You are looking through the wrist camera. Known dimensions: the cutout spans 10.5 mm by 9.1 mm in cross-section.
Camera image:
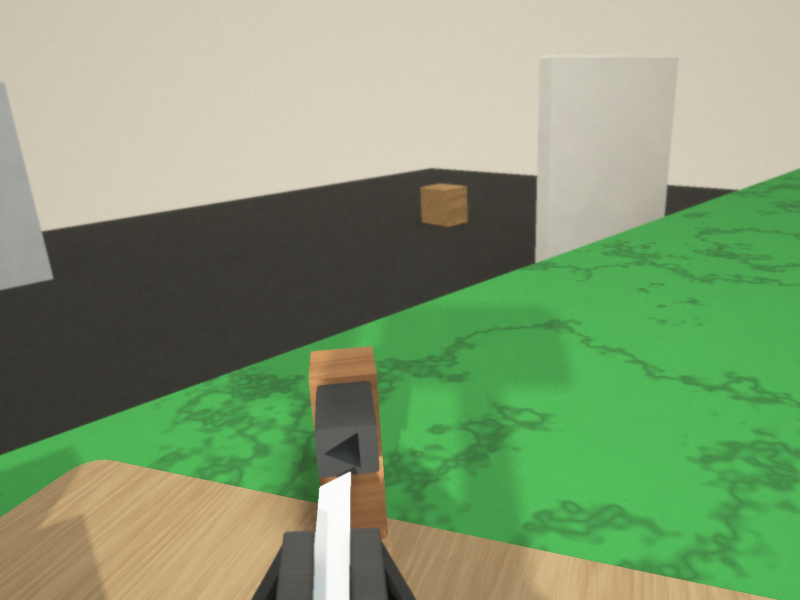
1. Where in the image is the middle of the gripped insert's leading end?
[340, 486]
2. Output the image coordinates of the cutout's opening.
[347, 451]
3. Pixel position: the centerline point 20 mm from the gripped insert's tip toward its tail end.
[337, 543]
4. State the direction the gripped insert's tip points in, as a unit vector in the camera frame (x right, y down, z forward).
[-0.08, -0.32, 0.94]
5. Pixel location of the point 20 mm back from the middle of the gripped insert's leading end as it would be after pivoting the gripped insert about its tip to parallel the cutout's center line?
[341, 543]
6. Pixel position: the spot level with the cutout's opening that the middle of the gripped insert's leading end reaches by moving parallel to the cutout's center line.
[339, 470]
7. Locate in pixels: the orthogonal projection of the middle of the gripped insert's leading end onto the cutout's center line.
[348, 465]
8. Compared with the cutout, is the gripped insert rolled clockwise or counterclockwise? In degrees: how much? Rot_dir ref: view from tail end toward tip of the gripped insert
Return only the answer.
5.0 degrees clockwise
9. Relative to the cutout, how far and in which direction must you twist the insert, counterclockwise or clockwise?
Twist it 5.0° counterclockwise.
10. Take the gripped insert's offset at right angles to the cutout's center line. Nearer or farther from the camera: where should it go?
nearer
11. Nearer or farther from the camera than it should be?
farther
